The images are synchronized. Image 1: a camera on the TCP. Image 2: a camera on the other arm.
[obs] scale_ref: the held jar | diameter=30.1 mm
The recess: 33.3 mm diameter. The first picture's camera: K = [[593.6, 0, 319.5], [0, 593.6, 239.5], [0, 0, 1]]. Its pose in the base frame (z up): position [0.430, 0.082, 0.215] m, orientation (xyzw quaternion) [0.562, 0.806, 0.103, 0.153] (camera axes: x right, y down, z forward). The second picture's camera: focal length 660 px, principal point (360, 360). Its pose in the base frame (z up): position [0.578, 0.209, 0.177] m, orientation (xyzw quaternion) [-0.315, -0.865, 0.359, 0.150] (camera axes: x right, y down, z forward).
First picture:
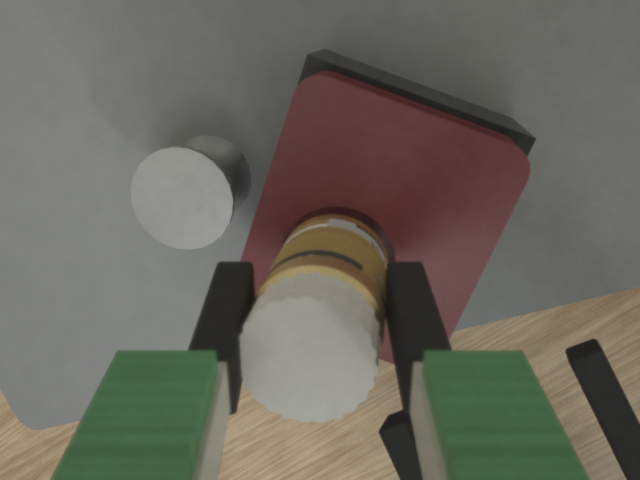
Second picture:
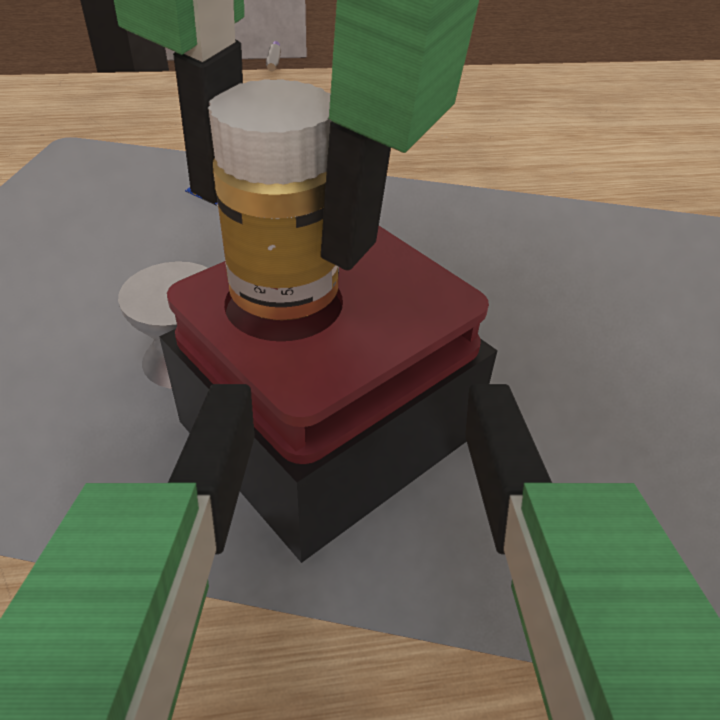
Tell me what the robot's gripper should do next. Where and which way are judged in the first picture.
It's lined up and straight, so guide it straight in.
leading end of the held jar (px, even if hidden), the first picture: (335, 263)
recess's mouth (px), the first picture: (337, 262)
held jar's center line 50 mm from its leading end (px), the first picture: (307, 355)
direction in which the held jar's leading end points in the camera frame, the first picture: [0.13, -0.34, 0.93]
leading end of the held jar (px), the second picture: (284, 289)
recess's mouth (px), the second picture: (284, 301)
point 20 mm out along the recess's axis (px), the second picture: (280, 241)
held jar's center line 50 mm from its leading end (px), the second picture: (274, 115)
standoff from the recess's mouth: 3.4 mm
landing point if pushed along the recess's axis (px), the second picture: (285, 299)
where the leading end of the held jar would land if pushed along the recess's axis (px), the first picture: (336, 258)
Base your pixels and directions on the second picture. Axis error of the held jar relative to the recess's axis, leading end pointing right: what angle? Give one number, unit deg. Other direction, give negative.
0
